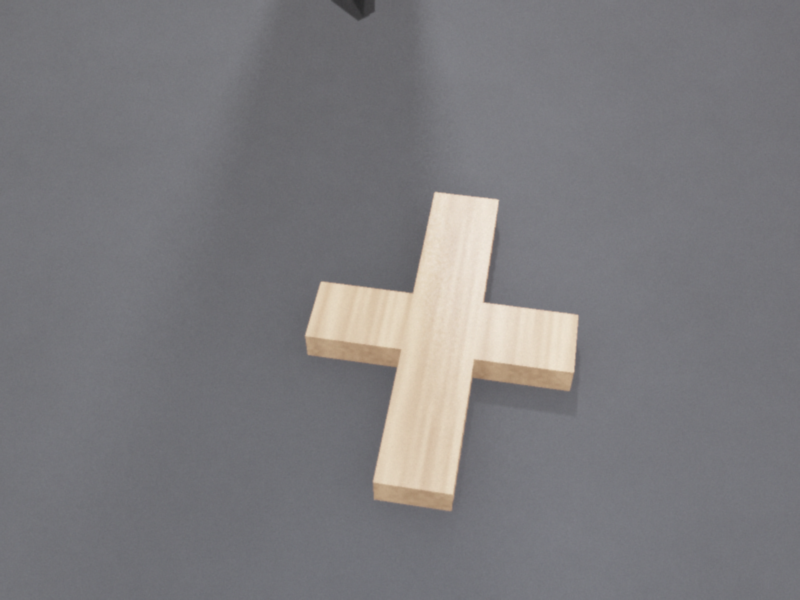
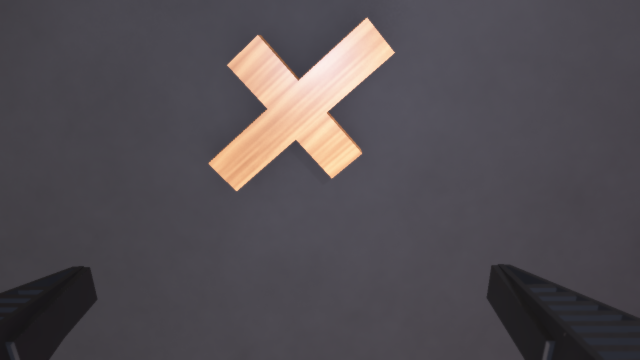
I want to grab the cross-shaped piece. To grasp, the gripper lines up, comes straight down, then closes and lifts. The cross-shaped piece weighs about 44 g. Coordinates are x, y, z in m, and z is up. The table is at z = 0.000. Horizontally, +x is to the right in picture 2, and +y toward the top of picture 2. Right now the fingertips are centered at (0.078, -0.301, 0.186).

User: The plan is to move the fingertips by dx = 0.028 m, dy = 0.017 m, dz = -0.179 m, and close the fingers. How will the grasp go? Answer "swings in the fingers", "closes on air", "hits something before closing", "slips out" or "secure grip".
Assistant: hits something before closing

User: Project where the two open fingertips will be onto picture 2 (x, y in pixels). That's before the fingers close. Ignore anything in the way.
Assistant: (271, 109) and (431, 107)

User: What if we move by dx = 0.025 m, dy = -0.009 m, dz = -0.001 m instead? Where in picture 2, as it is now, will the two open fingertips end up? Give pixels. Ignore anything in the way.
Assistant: (189, 307) and (570, 306)

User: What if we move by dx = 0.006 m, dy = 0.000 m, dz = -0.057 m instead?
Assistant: (185, 202) and (450, 200)
